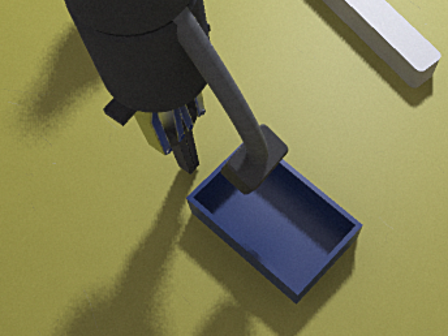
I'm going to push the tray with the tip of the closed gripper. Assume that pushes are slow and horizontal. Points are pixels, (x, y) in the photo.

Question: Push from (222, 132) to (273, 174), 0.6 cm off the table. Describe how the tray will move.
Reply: It slides, and turns clockwise by about 15° (seen from above).
